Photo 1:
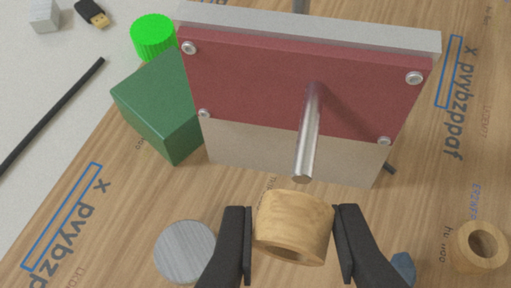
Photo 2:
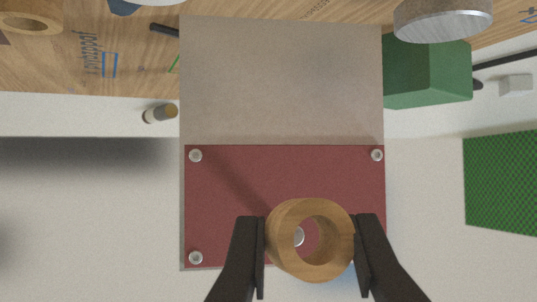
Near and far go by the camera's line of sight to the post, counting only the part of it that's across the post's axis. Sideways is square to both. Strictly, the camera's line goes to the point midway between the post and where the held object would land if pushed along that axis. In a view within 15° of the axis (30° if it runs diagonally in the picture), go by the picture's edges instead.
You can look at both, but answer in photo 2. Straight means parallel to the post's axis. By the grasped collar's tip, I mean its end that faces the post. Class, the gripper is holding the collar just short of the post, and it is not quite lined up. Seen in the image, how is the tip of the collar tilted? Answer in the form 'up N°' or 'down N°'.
down 5.6°
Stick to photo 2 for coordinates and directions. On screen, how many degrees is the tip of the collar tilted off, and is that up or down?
5.6°, down
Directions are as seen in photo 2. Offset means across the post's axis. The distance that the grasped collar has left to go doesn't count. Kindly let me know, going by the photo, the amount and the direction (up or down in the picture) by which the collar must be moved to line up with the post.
Down, 1.0 mm
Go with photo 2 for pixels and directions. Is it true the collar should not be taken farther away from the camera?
No
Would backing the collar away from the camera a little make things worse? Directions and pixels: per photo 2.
No
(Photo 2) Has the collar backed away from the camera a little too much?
No
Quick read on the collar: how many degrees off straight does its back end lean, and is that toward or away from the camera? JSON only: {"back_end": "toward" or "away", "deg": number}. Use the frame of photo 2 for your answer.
{"back_end": "away", "deg": 2.4}
